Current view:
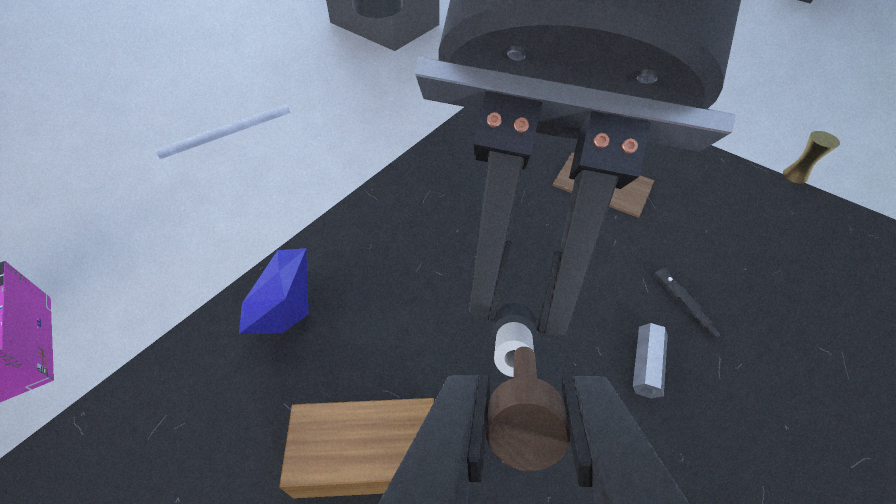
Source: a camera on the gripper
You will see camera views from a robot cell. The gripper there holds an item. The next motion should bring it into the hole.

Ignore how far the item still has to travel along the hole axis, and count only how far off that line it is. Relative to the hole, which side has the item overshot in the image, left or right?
Right
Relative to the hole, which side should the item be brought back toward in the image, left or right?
Left
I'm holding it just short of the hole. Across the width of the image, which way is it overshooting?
To the right.
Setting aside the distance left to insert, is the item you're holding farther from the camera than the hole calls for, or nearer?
Nearer
